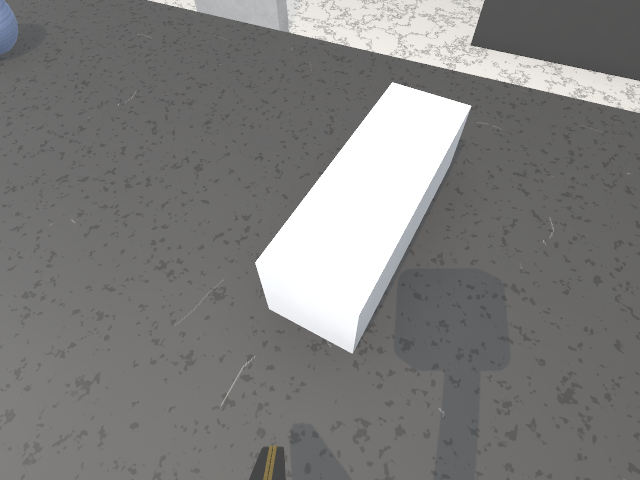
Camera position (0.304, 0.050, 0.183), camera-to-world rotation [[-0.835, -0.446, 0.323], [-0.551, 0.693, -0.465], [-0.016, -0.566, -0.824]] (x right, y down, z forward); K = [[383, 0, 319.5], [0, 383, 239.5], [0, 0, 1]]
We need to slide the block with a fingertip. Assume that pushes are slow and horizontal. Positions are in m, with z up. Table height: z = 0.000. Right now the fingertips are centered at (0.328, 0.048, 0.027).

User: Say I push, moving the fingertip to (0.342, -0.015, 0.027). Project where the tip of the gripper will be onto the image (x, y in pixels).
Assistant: (334, 297)

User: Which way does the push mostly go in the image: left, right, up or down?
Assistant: up

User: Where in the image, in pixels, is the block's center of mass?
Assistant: (374, 203)

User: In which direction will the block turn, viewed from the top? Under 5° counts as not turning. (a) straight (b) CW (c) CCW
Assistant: a
